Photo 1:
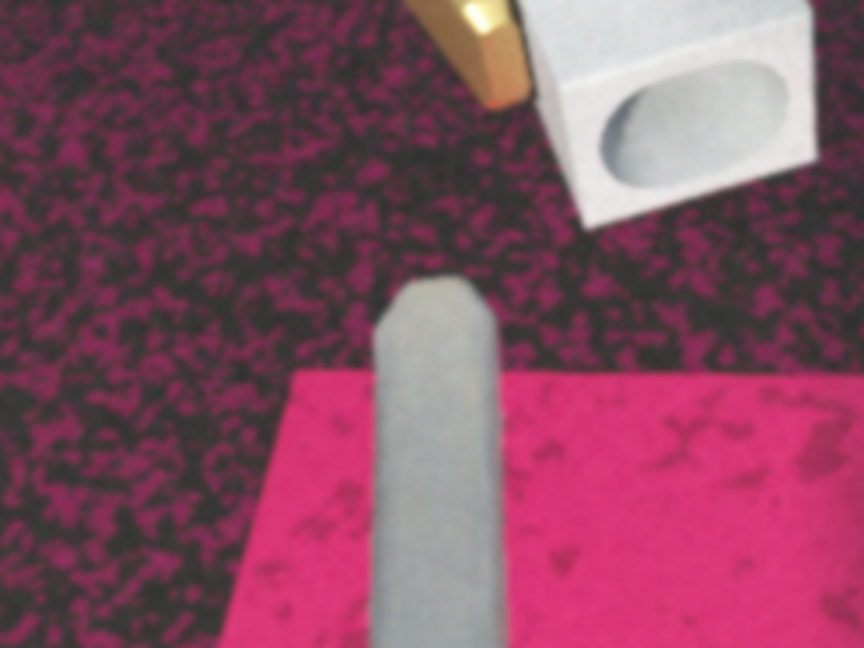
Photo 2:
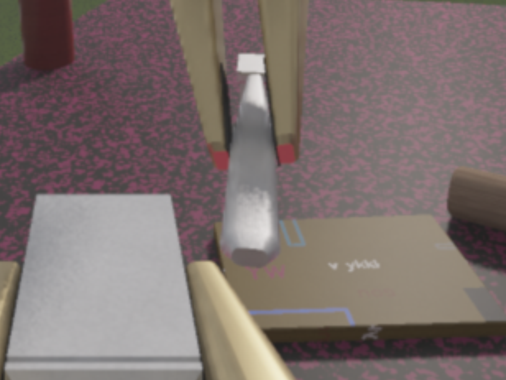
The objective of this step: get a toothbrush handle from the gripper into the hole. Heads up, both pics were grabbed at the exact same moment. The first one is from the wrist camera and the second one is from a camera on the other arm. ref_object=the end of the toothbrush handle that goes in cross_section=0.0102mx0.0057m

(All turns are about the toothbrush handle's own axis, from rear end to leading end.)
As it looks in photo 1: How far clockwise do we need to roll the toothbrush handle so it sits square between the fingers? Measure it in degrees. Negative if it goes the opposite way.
11
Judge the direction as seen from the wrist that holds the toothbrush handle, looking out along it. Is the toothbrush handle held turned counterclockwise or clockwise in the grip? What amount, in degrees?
Counterclockwise, 11°
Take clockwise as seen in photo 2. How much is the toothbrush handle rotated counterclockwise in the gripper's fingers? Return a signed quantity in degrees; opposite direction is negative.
-11
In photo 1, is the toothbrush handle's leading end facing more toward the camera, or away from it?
Away
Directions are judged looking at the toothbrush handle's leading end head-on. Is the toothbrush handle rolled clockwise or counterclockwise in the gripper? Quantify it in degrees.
Clockwise, 11°
